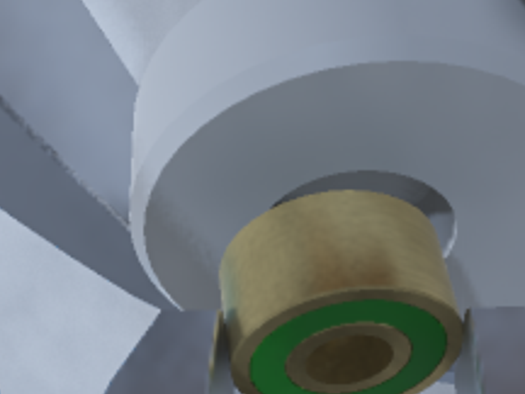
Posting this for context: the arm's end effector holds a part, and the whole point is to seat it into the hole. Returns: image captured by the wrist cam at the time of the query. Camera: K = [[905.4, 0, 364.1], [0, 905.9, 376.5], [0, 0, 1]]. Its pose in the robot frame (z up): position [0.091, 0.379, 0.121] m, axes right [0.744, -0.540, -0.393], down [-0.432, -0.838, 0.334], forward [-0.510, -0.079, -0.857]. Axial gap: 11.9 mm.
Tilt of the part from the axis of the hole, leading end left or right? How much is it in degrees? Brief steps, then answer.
Leading end at [330, 268]
10 mm back along its center line: [343, 333]
If it were straight, that would be at [337, 335]
The difference has a component of 6.9 px right
At about 8.28 px/mm, that's 6.9 / 8.28 = 0.8 mm
Its tail end leans asin(0.8 / 10) = 5° that way, so its leading end points left
Answer: 5 degrees left
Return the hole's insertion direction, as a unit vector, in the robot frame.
[0.05, 0.73, -0.68]
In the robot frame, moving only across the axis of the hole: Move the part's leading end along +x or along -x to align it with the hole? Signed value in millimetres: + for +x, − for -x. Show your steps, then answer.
Move right ≈ 3.9 mm, along [0.78, -0.45, -0.43]
Move to the far side ≈ 10.0 mm, along [-0.62, -0.51, -0.60]
x: 3.9 × 0.78 + 10.0 × -0.62 = -3.2 mm
Answer: -3.2
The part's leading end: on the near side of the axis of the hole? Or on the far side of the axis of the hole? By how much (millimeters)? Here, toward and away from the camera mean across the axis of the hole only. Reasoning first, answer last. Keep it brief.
Leading end at [330, 268], hole at [357, 240]
Gap along the axis ≈ 11.9 mm
Pushed straight in, it lands at [324, 196]
Its miss has a component of 47.0 px to the near side
Scale that way ≈ 4.72 px/mm
Offset = 47.0 / 4.72 = 10.0 mm
Answer: 10.0 mm to the near side
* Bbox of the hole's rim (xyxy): [257, 170, 456, 298]
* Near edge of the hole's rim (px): [351, 171]
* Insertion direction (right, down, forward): [-0.09, -0.86, 0.50]
